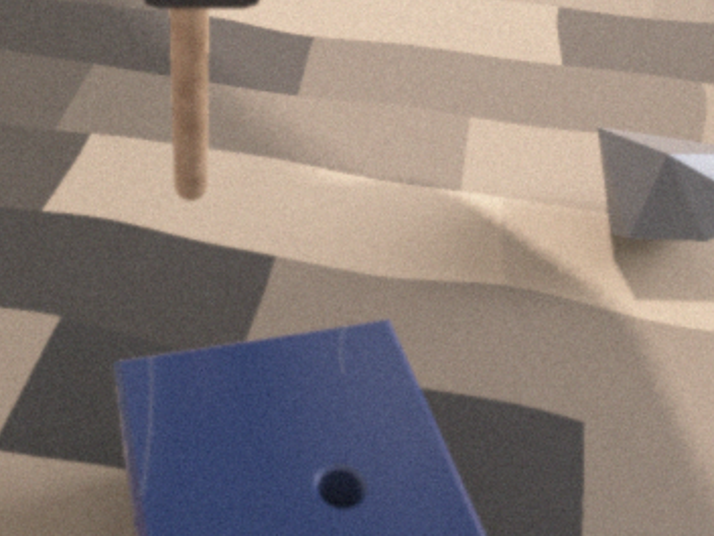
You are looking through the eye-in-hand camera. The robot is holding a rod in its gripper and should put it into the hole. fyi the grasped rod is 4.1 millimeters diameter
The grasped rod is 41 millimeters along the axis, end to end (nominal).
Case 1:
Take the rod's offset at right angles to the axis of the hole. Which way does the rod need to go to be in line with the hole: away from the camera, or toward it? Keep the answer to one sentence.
It needs to go toward the camera.
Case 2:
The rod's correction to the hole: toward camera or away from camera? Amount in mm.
Toward camera, 35.4 mm.
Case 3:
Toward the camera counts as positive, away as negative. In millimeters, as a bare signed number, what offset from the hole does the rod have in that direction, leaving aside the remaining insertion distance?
-35.4
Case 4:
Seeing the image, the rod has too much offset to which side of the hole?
The left
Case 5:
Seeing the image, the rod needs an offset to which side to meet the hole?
The right
